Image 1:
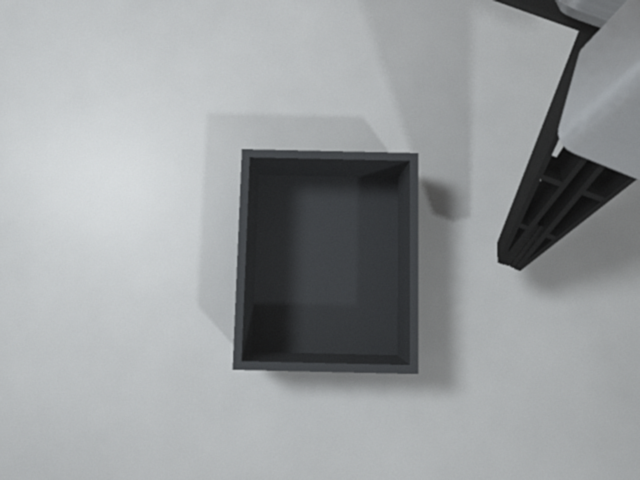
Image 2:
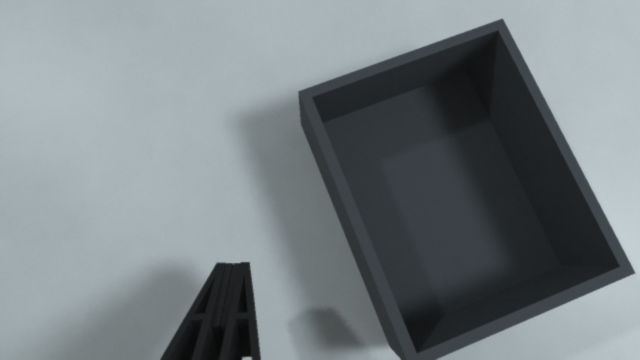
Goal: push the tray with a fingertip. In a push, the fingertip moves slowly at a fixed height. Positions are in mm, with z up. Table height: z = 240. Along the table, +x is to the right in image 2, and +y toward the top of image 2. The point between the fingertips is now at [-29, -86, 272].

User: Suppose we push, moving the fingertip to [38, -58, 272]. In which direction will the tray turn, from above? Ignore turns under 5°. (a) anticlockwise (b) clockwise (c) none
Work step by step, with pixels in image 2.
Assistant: The push goes from [235, 278] to [418, 200].
In image 2, it goes mostly right.
The center of mass is at [440, 190]. Projected to the push's height, it's at [454, 182].
The push's line passes through the center of mass.
Pushing right, through the center of mass, slides it with almost no turn.
Answer: c
